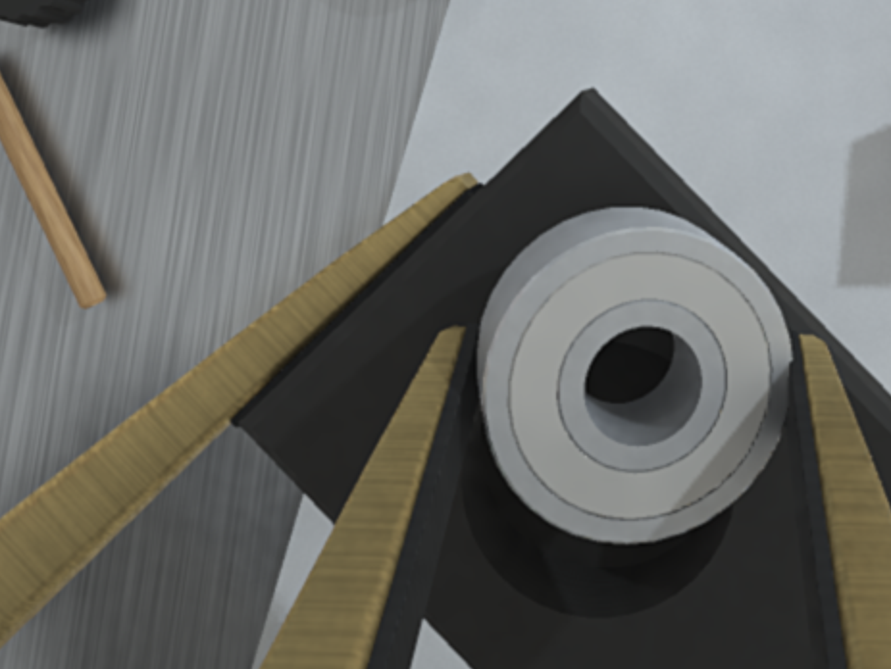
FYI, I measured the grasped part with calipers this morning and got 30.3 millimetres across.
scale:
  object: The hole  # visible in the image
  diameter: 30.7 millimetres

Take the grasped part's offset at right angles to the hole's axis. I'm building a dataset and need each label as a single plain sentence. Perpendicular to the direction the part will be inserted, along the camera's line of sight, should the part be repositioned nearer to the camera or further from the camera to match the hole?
It should be repositioned further from the camera.

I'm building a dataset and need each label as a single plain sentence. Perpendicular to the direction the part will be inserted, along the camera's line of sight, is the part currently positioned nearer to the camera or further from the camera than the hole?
It is positioned nearer to the camera.

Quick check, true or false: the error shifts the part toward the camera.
True

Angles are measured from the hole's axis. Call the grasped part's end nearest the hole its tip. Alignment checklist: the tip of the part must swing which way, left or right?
right

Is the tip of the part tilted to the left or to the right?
The tip is tilted to the left.
